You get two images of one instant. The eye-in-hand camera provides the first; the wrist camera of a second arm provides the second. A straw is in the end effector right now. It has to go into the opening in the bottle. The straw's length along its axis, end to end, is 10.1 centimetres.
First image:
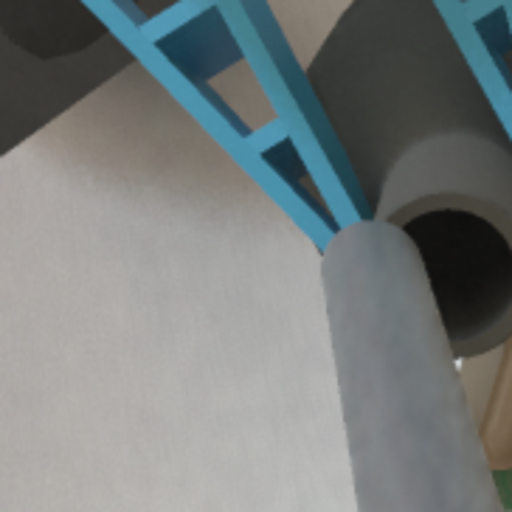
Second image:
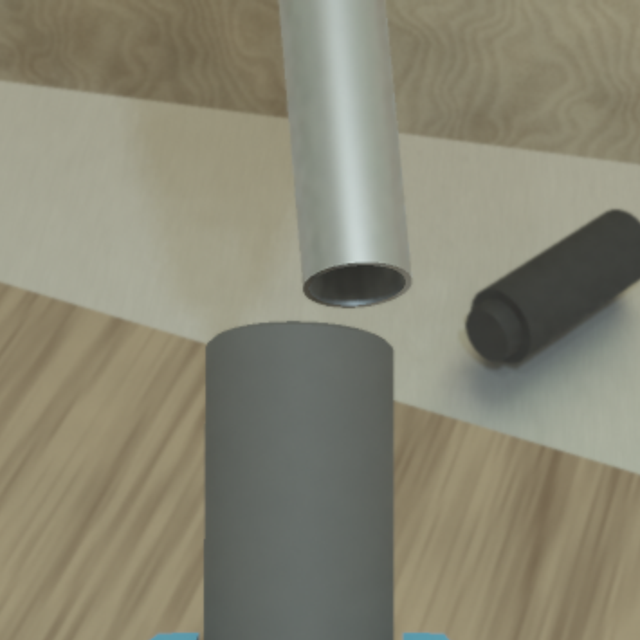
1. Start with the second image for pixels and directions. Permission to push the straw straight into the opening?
No. Swing the straw's back end 5° to the right and 6° nearer to the camera, pivoting on its leading end. Move the straw 5 mm to the left and 5 mm further from the camera. Then guide it straight in.
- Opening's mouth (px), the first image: (449, 276)
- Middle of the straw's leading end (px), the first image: (371, 269)
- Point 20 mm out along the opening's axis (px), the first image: (442, 327)
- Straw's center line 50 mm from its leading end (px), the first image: (413, 442)
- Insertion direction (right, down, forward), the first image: [-0.06, -0.36, 0.93]
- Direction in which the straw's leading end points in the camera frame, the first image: [-0.19, -0.38, 0.91]
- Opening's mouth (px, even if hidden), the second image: (300, 347)
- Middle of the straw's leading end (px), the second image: (357, 285)
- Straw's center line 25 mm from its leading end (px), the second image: (334, 27)
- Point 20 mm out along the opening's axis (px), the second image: (301, 135)
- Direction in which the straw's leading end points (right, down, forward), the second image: [0.09, 0.99, -0.14]
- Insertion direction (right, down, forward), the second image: [0.00, 1.00, -0.05]
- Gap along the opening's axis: 4 mm
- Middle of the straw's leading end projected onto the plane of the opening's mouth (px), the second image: (357, 331)
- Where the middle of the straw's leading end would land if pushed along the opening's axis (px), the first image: (374, 260)
